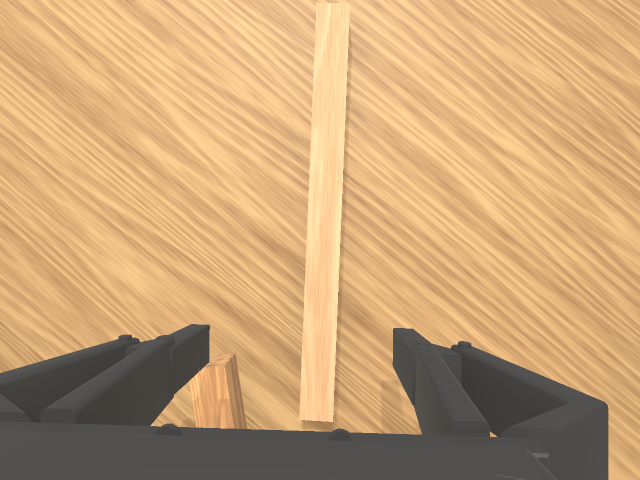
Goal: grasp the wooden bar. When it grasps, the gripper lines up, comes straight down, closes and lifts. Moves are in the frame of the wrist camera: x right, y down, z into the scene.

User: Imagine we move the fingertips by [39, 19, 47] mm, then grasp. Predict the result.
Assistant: It's held firmly, and lifts cleanly.

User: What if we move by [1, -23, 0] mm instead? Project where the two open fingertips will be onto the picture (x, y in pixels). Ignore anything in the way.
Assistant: [210, 297] and [394, 299]

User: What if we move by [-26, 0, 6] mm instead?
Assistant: [161, 340] and [337, 343]
